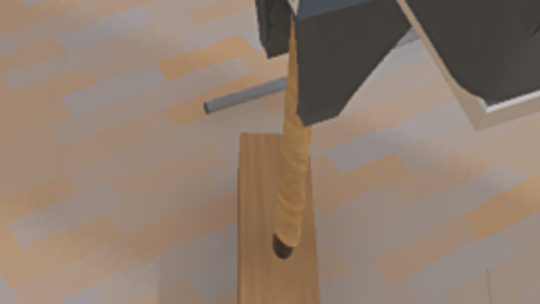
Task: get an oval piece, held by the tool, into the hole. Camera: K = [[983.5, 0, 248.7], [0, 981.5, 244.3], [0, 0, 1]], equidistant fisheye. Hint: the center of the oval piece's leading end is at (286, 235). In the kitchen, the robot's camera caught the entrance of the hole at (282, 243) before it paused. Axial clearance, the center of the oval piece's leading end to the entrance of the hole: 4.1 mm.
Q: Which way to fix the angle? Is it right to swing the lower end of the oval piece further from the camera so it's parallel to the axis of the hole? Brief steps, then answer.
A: Lower end at (286, 235)
30 mm back along its center line: (295, 148)
If it were straight, that would be at (296, 158)
The difference has a component of 10.2 px further from the camera
At about 2.84 px/mm, that's 10.2 / 2.84 = 3.6 mm
Its top leans asin(3.6 / 30) = 7° that way, so its lower end points nearer to the camera
Answer: Yes

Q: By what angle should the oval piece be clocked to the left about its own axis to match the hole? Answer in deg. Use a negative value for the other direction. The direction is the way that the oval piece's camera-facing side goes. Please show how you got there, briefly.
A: Across its lower end, its midline runs from (278, 237) to (294, 233)
Matched to the hole, that would run from (278, 235) to (295, 235)
So it's rolled about 23° to the right
Answer: 23

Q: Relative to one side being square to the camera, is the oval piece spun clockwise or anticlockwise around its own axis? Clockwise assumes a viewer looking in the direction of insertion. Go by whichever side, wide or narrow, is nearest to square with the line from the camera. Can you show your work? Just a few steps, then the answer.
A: Across its lower end, its midline runs from (278, 237) to (294, 233)
Square to the camera, that would run from (278, 234) to (295, 236)
So it's rolled about 29° anticlockwise
Answer: Anticlockwise

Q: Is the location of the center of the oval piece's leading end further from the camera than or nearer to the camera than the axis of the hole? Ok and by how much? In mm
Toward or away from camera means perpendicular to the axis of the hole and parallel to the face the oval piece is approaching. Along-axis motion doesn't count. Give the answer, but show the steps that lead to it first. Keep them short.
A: Lower end at (286, 235), hole at (282, 243)
Gap along the axis ≈ 4.1 mm
Pushed straight in, it lands at (285, 244)
Its miss has a component of 1.0 px nearer to the camera
Scale that way ≈ 2.81 px/mm
Offset = 1.0 / 2.81 = 0.4 mm
Answer: 0.4 mm nearer
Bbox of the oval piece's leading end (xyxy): [275, 223, 297, 247]
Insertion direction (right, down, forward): [-0.05, 0.63, 0.77]
